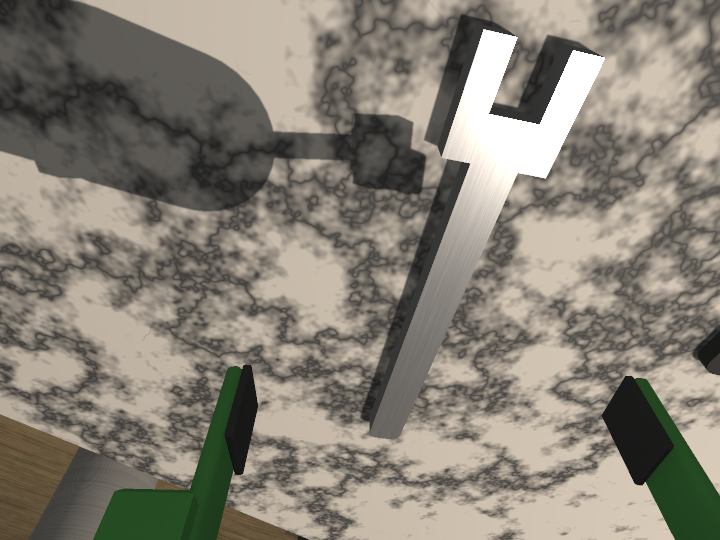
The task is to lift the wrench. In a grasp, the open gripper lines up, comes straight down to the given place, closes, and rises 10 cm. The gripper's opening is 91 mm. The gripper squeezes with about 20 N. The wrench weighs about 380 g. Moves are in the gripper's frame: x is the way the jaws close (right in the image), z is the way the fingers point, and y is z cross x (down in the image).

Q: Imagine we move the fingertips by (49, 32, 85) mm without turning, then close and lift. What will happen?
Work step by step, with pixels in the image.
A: Open fingertips: (409, 278) and (610, 285)
Their height above the table: 4 mm
Way in: clear.
The fingers overlap it by 6 mm from their tips.
Width at the pads: 18 mm
Once gripped, the pads press on it head-on.
Weight: about 380 g
Center of mass: (443, 279), 1 mm horizontally from the middle of where it's gripped
The pads can hold that.
Answer: It's held firmly, and lifts cleanly.
